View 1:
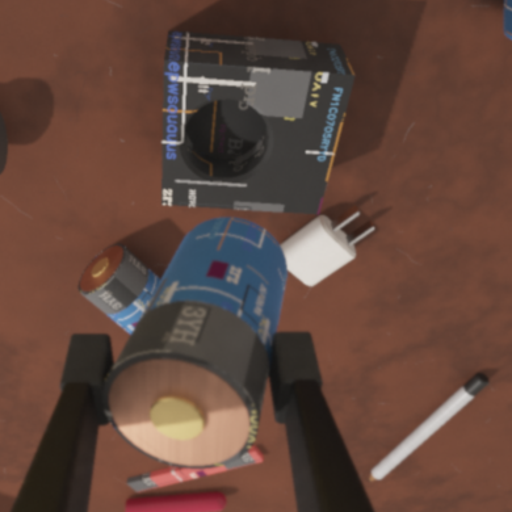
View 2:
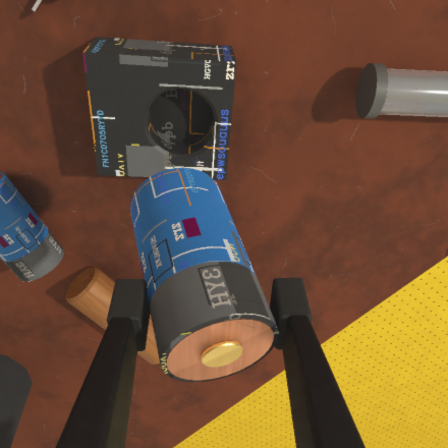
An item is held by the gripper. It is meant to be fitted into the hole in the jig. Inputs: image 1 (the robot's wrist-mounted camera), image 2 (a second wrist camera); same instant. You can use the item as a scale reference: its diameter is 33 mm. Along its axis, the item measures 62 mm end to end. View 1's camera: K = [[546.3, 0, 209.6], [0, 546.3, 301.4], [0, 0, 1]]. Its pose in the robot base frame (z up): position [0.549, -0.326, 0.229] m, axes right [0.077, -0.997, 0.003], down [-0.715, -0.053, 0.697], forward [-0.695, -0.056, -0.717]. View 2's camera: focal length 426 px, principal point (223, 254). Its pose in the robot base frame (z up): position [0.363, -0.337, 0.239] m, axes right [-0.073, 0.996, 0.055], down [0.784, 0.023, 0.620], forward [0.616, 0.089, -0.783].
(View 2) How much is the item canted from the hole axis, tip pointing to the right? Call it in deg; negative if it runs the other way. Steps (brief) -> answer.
Tip at (176, 205)
50 mm back along its center line: (211, 318)
If it were straight, that would be at (170, 303)
The difference has a component of 42.5 px to the right
At about 3.62 px/mm, that's 42.5 / 3.62 = 11.7 mm
Its rear end leans asin(11.7 / 50) = 14° that way, so its tip points to the left
So: -14
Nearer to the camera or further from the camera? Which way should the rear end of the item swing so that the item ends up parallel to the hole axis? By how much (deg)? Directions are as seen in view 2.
Nearer, 8°
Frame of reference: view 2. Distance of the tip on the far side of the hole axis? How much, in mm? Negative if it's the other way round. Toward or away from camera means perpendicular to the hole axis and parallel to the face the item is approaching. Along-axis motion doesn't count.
+0.1
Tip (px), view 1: (231, 267)
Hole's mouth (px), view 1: (226, 143)
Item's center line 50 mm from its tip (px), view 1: (190, 380)
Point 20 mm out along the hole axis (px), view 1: (227, 169)
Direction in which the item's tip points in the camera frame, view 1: [0.21, -0.55, 0.81]
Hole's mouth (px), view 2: (180, 124)
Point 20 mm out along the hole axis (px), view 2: (179, 141)
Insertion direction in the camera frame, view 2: [-0.06, -0.62, 0.78]
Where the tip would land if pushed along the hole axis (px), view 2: (181, 124)
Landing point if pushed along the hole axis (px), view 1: (225, 142)
